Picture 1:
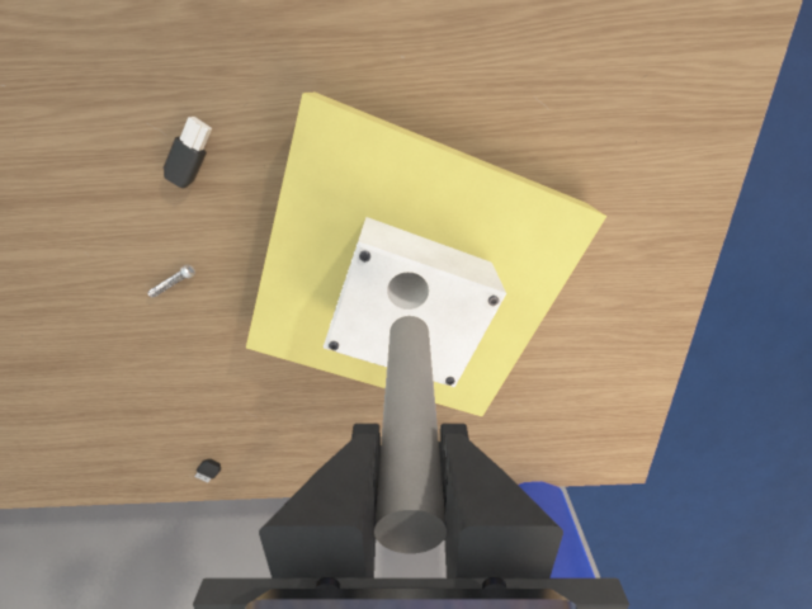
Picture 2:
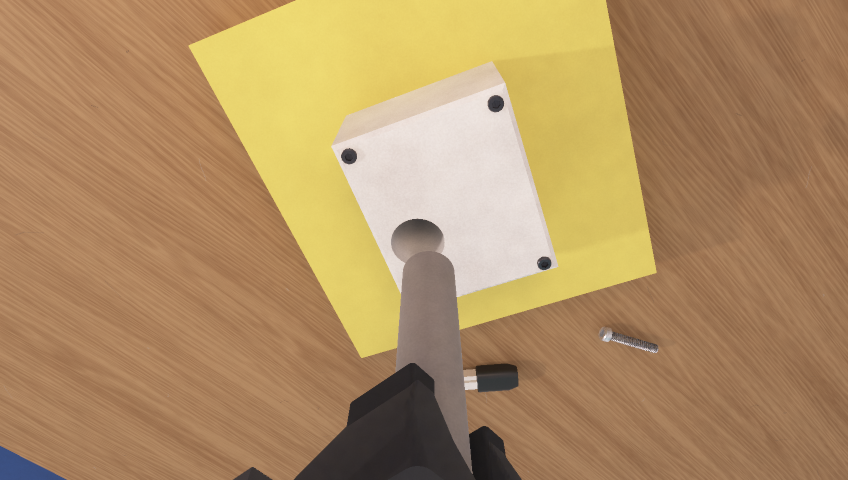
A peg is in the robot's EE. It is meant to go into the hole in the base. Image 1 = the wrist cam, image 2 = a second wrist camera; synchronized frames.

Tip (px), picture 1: (409, 332)
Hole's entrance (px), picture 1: (408, 291)
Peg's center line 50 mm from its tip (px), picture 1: (409, 406)
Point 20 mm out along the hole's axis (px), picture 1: (408, 309)
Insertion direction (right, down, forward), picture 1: [0.00, -0.48, 0.88]
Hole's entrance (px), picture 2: (417, 242)
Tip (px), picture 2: (428, 273)
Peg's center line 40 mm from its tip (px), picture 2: (429, 345)
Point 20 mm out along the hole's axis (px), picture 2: (417, 267)
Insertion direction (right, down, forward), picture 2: [0.00, -0.48, 0.88]
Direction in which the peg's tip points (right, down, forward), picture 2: [0.00, -0.48, 0.88]
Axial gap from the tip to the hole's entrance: 31.4 mm
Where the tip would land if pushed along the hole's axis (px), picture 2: (428, 233)
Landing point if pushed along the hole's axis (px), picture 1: (409, 301)
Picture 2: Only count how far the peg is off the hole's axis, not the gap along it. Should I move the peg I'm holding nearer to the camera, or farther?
I should move it farther.
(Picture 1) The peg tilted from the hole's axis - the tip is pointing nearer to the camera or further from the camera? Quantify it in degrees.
0°
